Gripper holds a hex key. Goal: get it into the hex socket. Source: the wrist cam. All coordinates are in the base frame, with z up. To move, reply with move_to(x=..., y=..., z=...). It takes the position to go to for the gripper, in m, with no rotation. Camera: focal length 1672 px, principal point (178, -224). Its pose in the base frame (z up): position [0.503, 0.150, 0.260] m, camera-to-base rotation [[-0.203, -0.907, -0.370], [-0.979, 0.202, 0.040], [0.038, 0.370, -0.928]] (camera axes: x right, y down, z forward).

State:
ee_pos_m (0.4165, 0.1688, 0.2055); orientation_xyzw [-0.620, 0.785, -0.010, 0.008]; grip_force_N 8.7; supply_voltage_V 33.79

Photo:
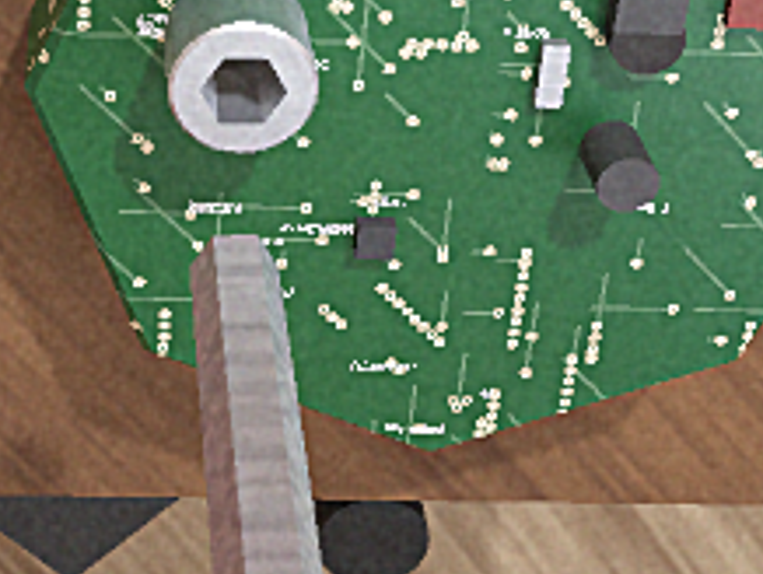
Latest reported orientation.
[-0.620, 0.785, -0.010, 0.008]
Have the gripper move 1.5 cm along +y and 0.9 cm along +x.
move_to(x=0.4255, y=0.1838, z=0.2055)
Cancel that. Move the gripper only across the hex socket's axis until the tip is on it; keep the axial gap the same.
move_to(x=0.4254, y=0.1654, z=0.2055)
